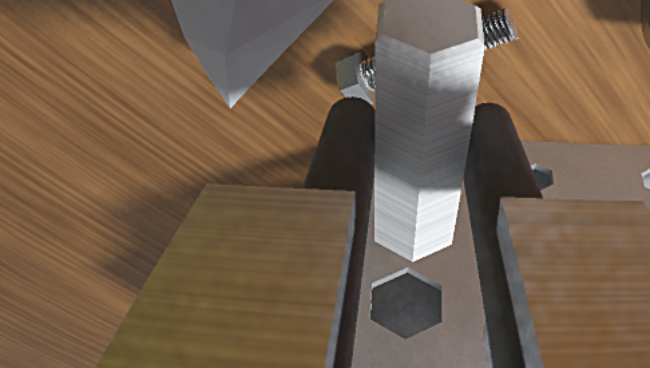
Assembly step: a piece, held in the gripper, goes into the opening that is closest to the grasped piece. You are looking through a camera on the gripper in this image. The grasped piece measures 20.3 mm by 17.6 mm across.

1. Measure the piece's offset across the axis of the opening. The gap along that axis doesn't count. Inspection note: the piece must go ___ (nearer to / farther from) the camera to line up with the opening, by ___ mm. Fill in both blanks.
Farther from, 1.2 mm
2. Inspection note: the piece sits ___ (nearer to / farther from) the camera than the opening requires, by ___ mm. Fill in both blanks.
Nearer to, 1.2 mm
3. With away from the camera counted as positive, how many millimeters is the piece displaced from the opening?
-1.2 mm
